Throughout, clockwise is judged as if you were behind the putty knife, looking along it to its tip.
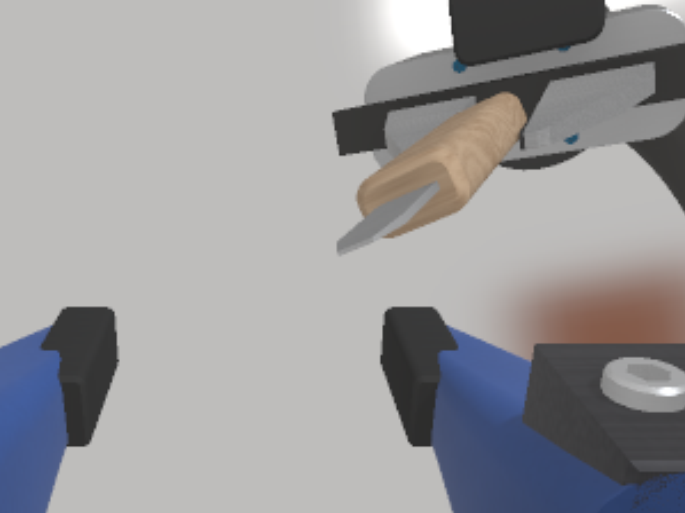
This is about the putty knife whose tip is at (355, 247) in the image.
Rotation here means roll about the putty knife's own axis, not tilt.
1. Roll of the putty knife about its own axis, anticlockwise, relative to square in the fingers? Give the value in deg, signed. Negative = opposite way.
-16
